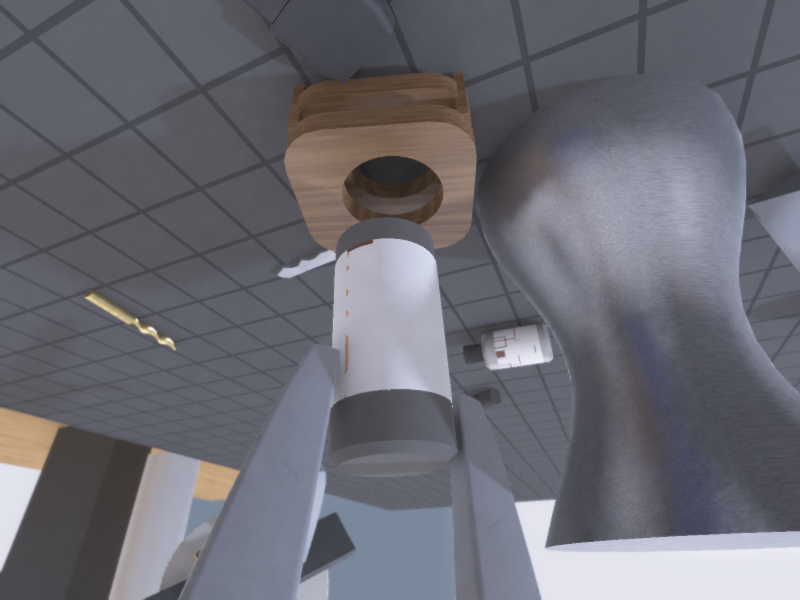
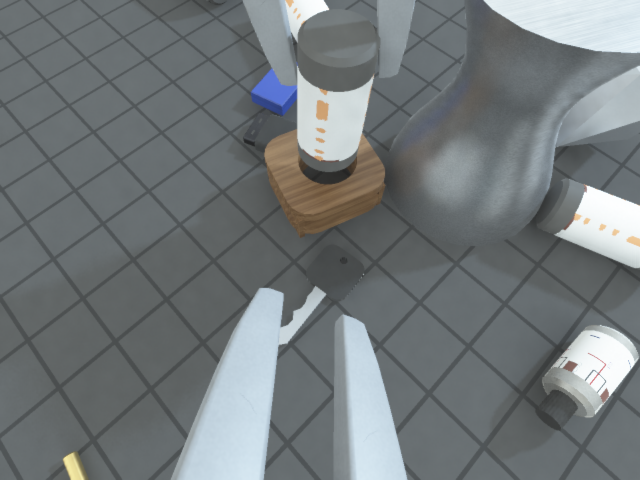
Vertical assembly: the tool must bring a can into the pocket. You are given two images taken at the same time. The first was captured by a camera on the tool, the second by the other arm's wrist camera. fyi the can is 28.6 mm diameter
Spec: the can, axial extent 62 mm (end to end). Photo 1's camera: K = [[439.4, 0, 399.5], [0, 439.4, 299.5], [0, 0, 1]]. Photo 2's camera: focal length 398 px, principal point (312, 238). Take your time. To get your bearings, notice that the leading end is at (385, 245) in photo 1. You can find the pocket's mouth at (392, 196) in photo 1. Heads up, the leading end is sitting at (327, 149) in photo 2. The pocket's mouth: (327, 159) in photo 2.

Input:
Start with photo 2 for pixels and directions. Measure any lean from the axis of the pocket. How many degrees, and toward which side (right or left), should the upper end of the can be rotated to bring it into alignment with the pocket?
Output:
2° to the left

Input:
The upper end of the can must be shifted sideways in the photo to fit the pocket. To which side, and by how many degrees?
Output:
Left, 2°

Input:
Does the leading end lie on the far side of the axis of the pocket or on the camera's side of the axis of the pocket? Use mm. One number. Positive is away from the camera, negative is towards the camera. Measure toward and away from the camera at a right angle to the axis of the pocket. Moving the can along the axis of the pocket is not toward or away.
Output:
-5.4

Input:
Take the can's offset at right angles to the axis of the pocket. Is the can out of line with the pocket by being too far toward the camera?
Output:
Yes

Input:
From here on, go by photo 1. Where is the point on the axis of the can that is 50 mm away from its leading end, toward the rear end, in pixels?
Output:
(391, 412)

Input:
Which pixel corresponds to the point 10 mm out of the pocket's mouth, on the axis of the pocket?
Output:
(392, 221)

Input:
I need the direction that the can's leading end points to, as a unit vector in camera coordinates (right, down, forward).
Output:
[-0.05, -0.85, 0.53]

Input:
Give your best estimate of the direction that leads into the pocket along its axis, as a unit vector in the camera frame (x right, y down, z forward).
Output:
[-0.01, -0.85, 0.53]

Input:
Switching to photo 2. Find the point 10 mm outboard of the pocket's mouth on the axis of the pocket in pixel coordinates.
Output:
(328, 147)

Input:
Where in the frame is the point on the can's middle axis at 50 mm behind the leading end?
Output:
(336, 62)

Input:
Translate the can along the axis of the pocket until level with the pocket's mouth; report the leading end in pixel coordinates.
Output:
(326, 168)

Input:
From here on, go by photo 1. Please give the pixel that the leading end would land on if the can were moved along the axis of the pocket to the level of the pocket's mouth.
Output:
(385, 208)

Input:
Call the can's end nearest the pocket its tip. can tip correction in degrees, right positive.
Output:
2

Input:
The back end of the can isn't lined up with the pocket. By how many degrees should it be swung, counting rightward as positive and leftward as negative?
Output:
-2°
